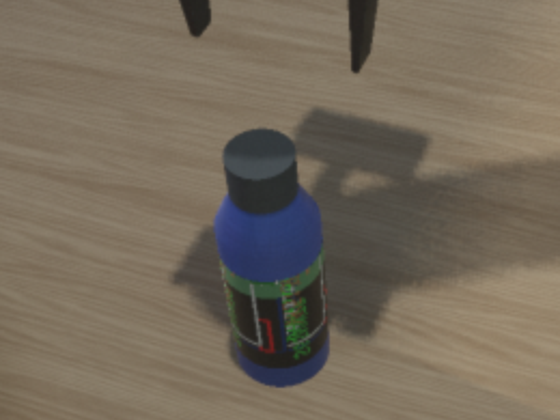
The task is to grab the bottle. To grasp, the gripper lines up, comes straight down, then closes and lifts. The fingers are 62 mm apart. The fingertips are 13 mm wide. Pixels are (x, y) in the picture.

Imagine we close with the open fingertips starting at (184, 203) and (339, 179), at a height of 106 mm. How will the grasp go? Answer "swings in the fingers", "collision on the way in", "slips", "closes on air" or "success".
success
